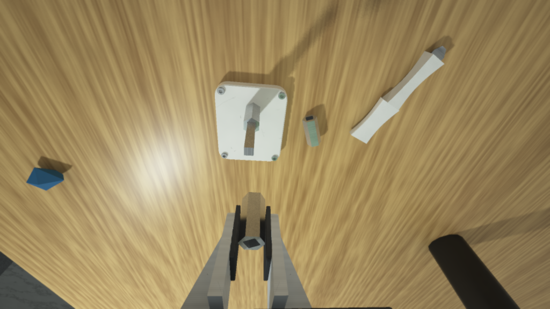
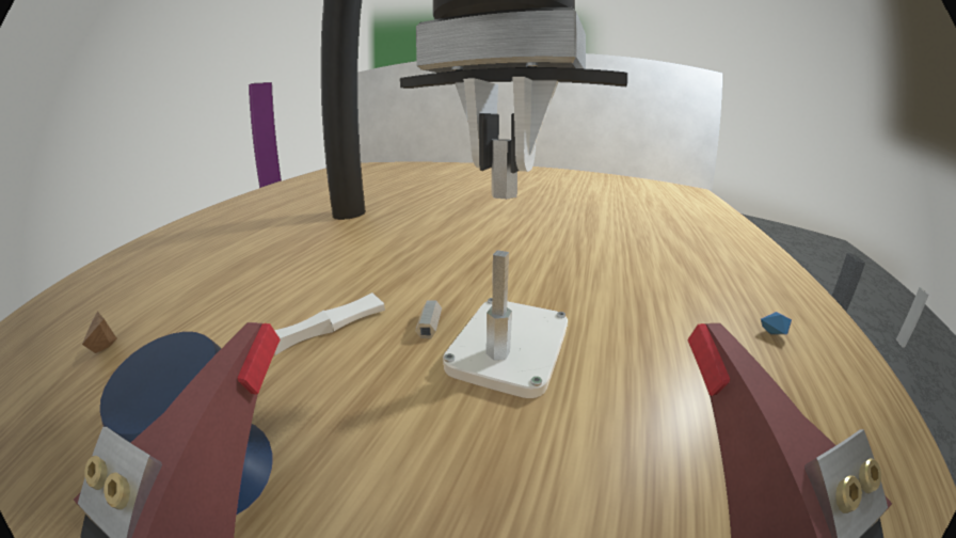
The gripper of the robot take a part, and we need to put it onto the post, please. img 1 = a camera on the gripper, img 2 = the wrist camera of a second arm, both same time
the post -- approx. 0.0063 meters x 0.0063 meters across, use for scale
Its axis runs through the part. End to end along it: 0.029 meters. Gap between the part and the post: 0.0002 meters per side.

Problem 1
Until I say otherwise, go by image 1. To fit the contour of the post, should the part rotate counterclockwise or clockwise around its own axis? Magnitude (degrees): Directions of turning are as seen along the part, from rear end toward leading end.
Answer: 28 degrees clockwise
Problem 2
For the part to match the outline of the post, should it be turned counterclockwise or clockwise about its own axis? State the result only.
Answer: clockwise
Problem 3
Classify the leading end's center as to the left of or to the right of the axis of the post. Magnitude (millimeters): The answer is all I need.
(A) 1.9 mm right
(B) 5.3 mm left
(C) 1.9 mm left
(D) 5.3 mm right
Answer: D
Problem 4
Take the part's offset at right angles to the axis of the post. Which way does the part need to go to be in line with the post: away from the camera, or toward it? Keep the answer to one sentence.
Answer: It needs to go toward the camera.
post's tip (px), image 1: (248,151)
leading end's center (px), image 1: (253,198)
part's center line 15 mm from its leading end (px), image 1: (252,220)
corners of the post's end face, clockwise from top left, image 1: (243,147), (253,147), (253,155), (243,155)
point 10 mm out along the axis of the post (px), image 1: (247,161)
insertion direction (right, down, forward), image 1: [-0.05, -0.59, 0.81]
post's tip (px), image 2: (500,253)
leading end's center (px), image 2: (504,196)
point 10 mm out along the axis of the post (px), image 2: (501,233)
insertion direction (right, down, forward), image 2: [0.01, 0.90, 0.44]
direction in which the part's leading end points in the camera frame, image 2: [0.01, 0.90, 0.43]
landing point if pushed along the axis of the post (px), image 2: (503,239)
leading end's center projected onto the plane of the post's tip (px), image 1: (255,172)
